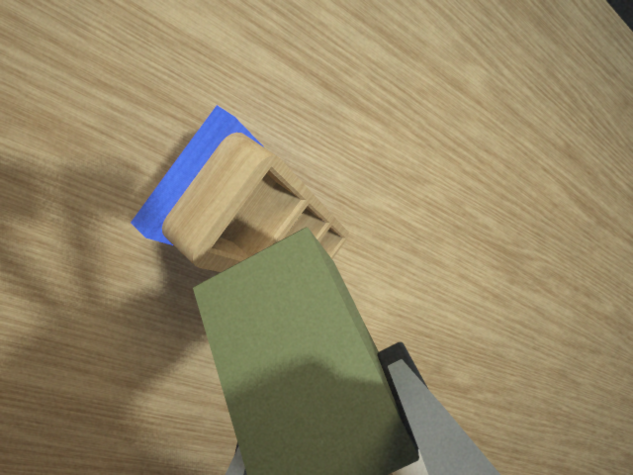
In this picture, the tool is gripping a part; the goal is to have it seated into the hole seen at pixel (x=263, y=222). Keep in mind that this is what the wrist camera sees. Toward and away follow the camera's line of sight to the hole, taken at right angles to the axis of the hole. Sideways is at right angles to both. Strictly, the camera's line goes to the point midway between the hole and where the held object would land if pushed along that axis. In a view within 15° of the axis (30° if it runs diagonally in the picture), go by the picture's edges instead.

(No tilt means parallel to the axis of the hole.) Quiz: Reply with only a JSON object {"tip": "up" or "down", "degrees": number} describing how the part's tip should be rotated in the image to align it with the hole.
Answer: {"tip": "down", "degrees": 25}
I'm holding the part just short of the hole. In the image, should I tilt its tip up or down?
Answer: Down
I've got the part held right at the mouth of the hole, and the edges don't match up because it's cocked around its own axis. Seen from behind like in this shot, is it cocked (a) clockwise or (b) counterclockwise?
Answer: a
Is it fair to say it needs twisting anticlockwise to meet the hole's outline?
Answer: Yes
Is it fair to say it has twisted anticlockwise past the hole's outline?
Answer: No
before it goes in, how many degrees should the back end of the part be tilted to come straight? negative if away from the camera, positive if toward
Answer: -2°
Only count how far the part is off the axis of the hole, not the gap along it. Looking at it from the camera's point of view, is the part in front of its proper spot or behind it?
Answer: front
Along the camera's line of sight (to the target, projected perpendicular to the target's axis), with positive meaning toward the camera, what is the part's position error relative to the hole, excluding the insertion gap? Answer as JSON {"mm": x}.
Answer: {"mm": 37.2}
